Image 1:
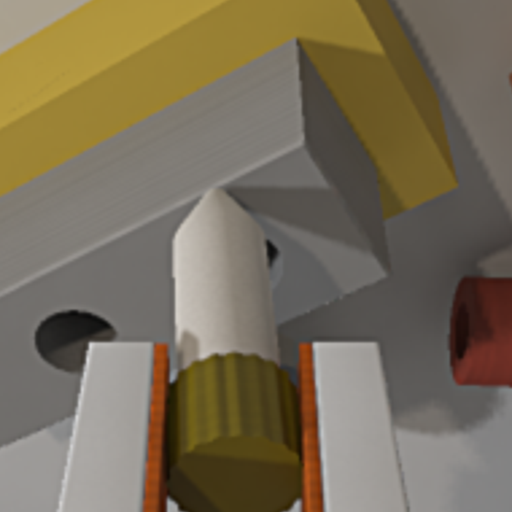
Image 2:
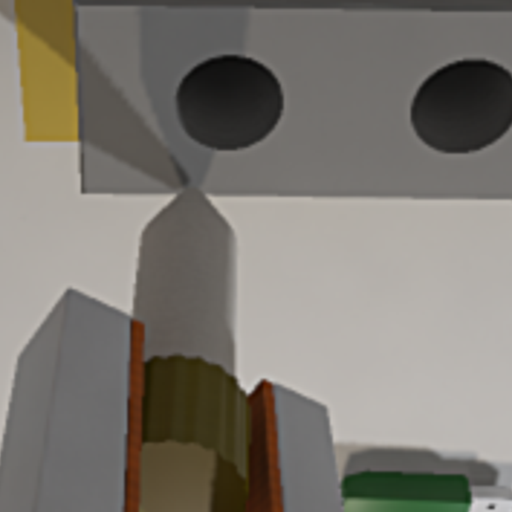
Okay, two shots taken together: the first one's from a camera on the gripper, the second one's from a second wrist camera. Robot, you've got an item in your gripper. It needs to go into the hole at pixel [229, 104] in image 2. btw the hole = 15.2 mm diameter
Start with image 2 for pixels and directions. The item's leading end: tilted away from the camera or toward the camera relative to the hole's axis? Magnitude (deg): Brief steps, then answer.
If it were straight, the item would be seen about 36° from end-on
It's seen about 34° from end-on
Its back end leans 36 - 34 = 2° toward the camera, so its leading end points away from the camera
Final answer: away, 2 degrees
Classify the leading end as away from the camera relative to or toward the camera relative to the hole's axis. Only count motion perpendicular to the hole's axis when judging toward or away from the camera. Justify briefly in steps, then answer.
Image 2: leading end at (192, 196), hole at (229, 104)
Image 1: leading end at (216, 197), hole at (237, 267)
Let g be the gap along the axis, d the offset away from image 2's camera, and s the offset to the right in image 2
s ≈ -5.8 mm
In image 2 it looks 12.9 mm out along the axis: 0.52 g + 0.85 d + 0.03 s = 12.9
In image 1 it looks -11.0 mm out along the axis: 0.62 g - 0.65 d + 0.44 s = -11.0
Solving: g = 1.5 mm, d = 14.4 mm
Final answer: away
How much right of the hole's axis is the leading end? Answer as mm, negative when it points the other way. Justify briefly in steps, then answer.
Leading end at (192, 196), hole at (229, 104)
Gap along the axis ≈ 1.4 mm
Pushed straight in, it lands at (191, 191)
Its miss has a component of 40.1 px left
Scale that way ≈ 6.95 px/mm
Offset = 40.1 / 6.95 = 5.8 mm
Final answer: -5.8
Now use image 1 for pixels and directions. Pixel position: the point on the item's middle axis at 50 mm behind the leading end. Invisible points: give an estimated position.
(233, 427)
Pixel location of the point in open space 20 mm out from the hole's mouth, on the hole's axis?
(238, 348)
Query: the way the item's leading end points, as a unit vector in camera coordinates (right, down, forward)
[-0.05, -0.70, 0.71]
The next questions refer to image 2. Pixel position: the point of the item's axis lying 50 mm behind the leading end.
(176, 435)
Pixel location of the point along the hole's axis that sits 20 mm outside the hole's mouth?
(233, 187)
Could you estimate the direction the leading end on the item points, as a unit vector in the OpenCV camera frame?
[0.05, -0.68, 0.73]
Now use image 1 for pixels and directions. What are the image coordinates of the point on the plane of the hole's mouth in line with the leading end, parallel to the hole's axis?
(216, 192)
